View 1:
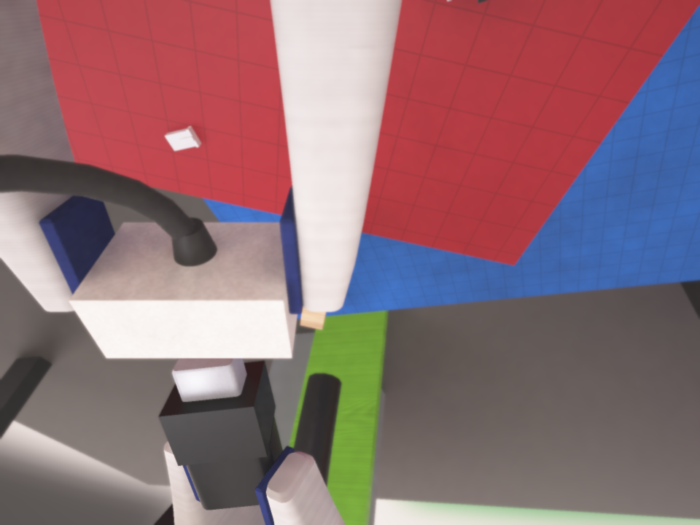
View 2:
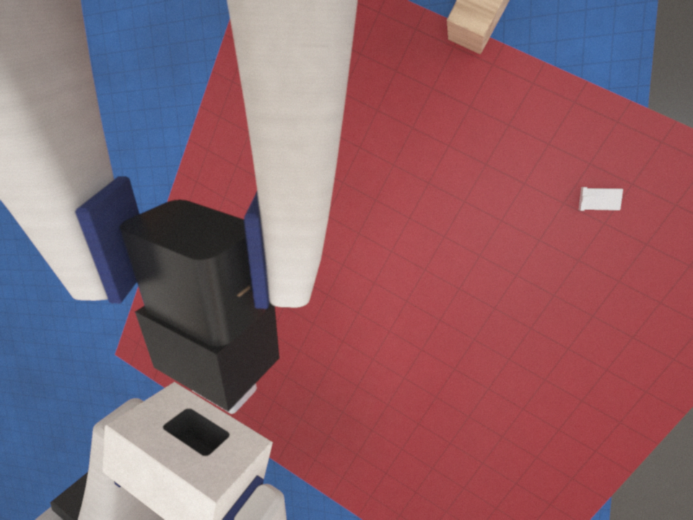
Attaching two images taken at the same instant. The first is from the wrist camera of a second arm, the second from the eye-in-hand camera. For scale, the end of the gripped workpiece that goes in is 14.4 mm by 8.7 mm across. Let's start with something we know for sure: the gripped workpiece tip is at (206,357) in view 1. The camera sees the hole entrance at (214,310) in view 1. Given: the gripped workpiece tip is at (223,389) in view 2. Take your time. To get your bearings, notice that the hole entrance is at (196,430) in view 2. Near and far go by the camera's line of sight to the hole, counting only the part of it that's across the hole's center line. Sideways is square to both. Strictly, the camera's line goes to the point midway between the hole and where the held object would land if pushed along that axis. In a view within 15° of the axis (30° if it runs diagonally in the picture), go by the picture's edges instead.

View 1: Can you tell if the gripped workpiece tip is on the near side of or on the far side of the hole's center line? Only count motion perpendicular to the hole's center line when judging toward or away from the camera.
Far side

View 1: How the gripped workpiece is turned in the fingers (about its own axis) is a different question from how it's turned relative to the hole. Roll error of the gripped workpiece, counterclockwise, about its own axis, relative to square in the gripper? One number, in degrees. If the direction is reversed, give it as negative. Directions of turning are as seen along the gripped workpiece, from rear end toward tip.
-29

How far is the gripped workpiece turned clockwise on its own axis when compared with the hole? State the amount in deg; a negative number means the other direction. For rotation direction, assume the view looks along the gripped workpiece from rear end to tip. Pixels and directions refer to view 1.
+3

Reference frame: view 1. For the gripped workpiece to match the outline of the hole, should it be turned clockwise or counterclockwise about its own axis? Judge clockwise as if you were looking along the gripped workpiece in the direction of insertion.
Counterclockwise

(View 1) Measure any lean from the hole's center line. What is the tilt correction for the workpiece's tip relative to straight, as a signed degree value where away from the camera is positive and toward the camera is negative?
-17°
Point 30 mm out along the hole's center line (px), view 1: (239,387)
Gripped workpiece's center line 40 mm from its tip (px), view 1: (242,471)
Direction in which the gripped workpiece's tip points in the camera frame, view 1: [-0.10, -0.90, -0.42]
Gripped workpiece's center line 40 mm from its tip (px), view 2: (193,247)
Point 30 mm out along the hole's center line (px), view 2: (211,333)
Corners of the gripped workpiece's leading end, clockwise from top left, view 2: (189,389), (214,366), (257,389), (232,415)
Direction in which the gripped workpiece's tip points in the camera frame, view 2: [-0.03, 0.83, 0.55]
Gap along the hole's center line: 16.9 mm
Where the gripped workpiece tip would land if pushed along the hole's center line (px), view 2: (214,441)
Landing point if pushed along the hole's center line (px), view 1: (187,309)

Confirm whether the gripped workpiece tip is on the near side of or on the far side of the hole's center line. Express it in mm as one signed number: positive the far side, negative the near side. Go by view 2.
-3.3

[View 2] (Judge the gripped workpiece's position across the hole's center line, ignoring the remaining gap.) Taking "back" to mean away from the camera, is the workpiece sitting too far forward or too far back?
too far forward
